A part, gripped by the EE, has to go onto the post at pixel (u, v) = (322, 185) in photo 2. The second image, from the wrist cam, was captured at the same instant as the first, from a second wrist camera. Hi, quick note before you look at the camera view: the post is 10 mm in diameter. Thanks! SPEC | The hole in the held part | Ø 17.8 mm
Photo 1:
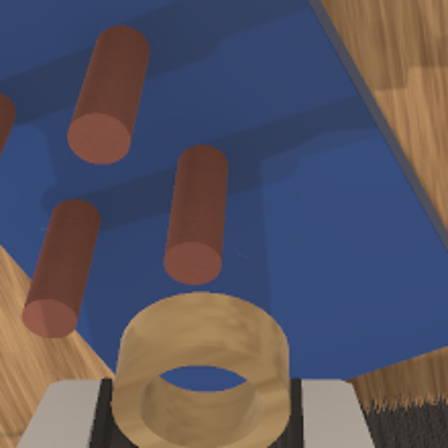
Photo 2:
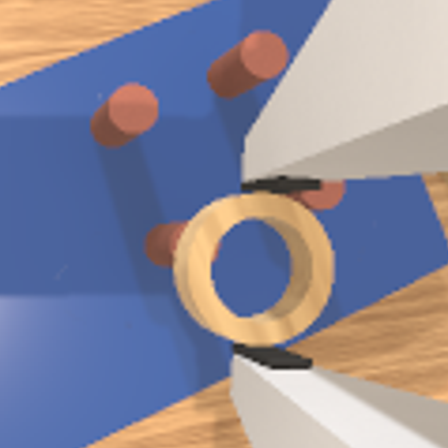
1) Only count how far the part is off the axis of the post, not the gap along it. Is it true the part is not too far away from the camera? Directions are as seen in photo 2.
Yes
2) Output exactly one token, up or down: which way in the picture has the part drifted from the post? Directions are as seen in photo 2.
down
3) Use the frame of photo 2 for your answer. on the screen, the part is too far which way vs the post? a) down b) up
a
